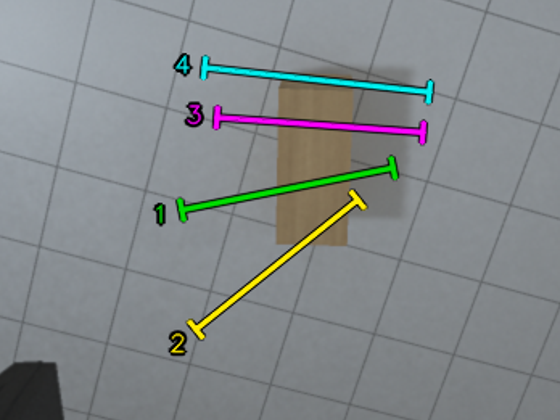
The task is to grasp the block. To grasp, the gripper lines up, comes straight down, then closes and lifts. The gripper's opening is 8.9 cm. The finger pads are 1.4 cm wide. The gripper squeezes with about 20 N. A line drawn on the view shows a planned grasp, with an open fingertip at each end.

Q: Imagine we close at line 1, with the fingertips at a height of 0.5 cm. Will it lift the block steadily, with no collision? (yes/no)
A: yes
